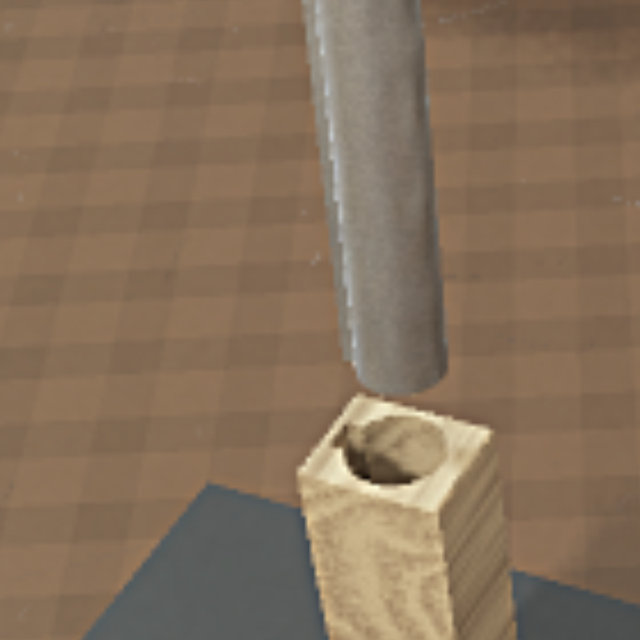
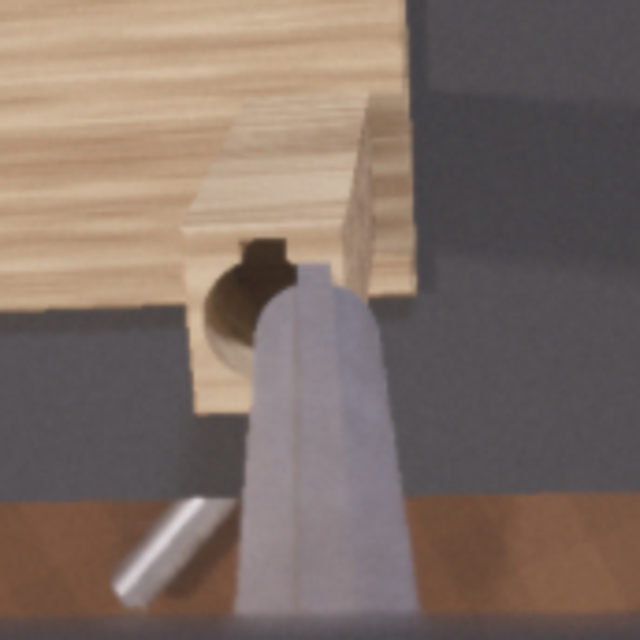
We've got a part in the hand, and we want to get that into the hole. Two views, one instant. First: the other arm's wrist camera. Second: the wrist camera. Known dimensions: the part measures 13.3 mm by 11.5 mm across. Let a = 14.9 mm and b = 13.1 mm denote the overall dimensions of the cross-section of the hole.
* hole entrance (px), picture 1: [396, 450]
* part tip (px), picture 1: [402, 371]
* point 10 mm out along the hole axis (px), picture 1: [386, 389]
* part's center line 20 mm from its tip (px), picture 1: [390, 234]
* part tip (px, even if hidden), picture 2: [316, 339]
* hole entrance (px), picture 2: [268, 320]
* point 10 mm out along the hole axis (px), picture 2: [258, 355]
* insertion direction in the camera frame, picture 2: [0.17, -0.35, 0.92]
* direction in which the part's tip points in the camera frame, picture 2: [0.09, -0.35, 0.93]
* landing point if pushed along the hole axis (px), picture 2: [322, 310]
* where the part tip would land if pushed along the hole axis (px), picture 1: [409, 421]

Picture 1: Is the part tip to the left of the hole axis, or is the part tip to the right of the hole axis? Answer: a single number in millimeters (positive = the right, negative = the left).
2.2

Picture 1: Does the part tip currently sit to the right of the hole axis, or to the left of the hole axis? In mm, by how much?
2.2 mm right

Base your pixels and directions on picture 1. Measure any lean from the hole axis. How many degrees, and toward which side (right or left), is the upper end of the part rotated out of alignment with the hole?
2° to the right

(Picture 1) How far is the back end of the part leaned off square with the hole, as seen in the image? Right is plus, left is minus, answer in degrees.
2°

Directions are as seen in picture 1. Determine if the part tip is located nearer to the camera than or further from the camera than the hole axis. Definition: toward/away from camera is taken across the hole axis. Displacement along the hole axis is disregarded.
further

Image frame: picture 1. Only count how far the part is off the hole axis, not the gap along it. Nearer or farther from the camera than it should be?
farther

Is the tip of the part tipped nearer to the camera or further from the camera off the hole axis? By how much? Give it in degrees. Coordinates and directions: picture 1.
4 degrees nearer

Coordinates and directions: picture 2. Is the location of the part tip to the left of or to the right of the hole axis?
right

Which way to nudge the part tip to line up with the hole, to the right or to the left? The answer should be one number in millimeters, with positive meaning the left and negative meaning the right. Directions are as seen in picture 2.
4.9

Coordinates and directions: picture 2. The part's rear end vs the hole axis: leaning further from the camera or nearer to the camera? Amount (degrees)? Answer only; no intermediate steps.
1 degree nearer
